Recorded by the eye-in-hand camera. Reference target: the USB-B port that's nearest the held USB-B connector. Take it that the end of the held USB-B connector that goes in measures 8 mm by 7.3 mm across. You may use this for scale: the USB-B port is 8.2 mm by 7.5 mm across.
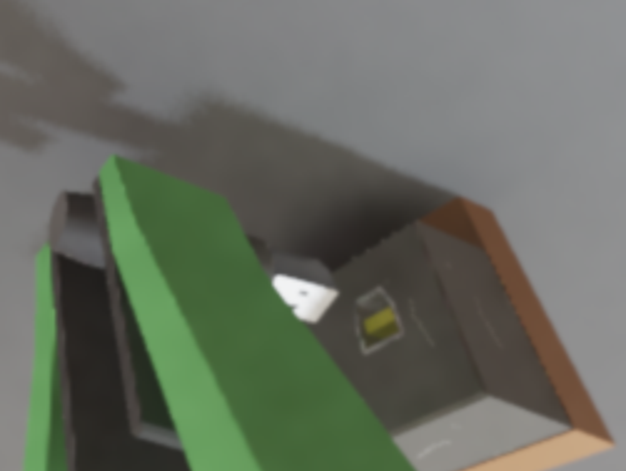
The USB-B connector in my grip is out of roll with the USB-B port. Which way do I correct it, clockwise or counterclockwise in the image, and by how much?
Clockwise, by 11°.
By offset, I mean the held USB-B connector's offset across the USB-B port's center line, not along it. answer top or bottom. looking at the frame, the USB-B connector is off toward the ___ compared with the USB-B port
top
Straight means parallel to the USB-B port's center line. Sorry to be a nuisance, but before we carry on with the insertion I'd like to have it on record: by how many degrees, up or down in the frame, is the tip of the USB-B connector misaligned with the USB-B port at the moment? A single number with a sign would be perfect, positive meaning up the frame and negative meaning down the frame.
+6°
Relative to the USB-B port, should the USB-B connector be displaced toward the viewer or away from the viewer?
Toward the viewer
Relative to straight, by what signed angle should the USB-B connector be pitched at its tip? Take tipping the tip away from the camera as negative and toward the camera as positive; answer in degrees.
-8°
